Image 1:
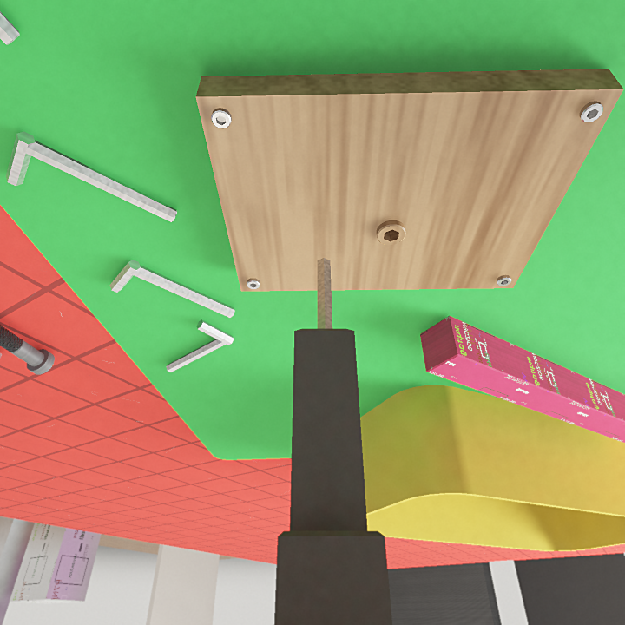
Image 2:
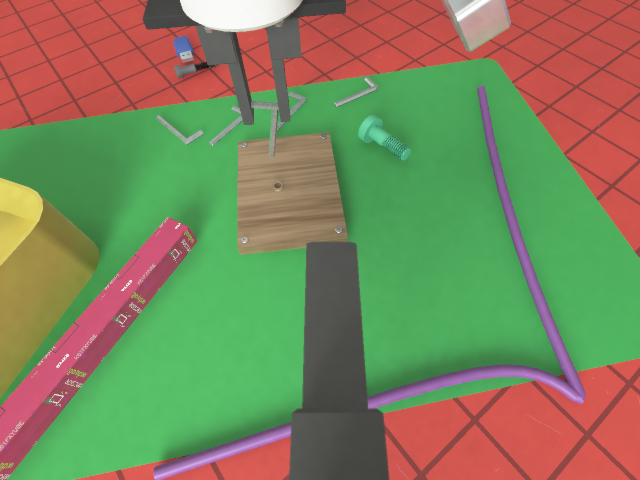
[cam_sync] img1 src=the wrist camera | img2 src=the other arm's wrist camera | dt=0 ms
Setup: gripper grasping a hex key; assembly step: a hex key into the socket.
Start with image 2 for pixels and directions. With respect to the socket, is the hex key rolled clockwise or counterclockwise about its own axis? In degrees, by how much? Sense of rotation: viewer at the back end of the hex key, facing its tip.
1° clockwise
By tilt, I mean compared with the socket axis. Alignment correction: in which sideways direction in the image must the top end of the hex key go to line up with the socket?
Left
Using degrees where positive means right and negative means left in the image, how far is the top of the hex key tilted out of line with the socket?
11°
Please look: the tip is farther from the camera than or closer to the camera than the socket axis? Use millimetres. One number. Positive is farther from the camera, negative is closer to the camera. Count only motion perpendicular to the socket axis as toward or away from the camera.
23
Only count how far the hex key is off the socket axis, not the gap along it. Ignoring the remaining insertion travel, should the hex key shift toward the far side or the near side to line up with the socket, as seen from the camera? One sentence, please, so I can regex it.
It should shift toward the near side.
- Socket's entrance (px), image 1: (391, 235)
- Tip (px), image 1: (323, 263)
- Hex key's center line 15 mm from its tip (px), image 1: (324, 293)
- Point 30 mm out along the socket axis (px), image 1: (401, 309)
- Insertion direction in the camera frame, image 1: [0.00, -0.82, 0.58]
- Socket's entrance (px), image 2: (277, 185)
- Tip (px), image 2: (271, 155)
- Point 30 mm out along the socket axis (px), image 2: (272, 158)
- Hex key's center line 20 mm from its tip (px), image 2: (273, 136)
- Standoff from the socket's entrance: 10 mm
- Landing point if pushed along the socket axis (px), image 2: (273, 164)
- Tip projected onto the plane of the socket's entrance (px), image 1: (323, 241)
